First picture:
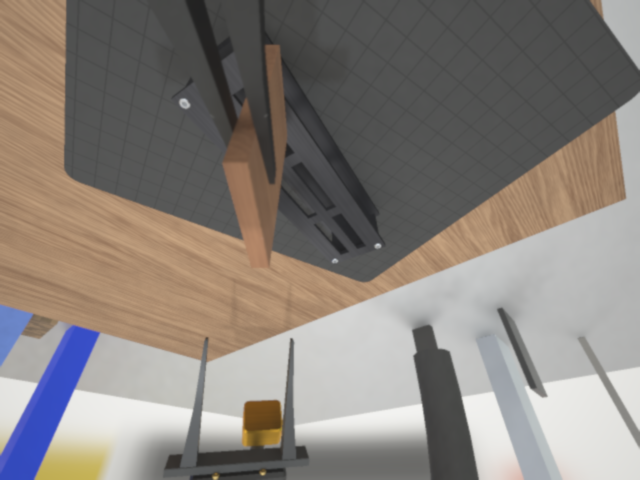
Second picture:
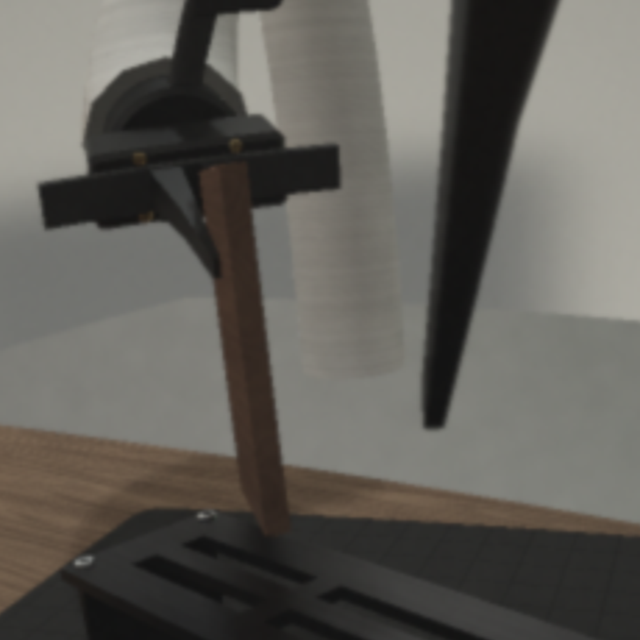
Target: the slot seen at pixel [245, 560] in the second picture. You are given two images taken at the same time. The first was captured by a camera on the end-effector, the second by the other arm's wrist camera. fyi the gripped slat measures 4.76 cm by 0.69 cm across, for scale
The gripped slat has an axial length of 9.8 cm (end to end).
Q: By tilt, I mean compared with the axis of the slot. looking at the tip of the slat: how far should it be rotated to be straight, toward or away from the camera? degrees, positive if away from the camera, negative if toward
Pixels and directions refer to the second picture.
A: +2°
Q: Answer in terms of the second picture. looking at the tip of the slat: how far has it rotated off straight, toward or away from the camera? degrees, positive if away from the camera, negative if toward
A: -2°
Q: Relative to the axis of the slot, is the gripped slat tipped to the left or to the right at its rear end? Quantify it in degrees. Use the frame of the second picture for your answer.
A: Left, 1 degree
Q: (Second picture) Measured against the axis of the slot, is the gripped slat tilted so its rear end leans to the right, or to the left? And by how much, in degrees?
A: Left, 1 degree
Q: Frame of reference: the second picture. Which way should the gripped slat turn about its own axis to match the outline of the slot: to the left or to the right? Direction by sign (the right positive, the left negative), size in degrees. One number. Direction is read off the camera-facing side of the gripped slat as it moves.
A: 30
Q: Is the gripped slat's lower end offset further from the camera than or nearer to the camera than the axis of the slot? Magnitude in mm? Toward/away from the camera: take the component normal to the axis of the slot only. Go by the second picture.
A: Further, 22.4 mm
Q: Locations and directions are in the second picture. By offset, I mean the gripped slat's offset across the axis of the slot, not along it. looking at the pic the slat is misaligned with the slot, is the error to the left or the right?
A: to the right
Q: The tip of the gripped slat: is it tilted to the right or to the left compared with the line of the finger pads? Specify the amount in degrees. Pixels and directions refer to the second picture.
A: 0 degrees
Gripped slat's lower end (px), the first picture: (277, 95)
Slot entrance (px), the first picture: (266, 126)
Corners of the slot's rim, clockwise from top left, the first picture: (232, 95), (244, 86), (294, 152), (283, 158)
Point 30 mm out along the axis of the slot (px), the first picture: (260, 156)
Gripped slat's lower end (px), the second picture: (264, 510)
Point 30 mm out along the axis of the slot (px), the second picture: (232, 454)
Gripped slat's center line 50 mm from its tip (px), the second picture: (242, 339)
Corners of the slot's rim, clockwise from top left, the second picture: (179, 545), (203, 535), (319, 577), (293, 589)
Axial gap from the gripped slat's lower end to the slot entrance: 5.7 mm
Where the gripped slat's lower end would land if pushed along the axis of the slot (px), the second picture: (266, 528)
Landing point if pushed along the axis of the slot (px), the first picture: (278, 90)
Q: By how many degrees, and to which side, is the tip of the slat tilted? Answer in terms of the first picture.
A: 2° to the right
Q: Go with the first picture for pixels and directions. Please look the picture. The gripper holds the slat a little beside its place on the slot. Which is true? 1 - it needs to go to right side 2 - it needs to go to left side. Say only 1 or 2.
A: 2
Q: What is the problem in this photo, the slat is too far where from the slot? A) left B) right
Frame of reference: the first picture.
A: B
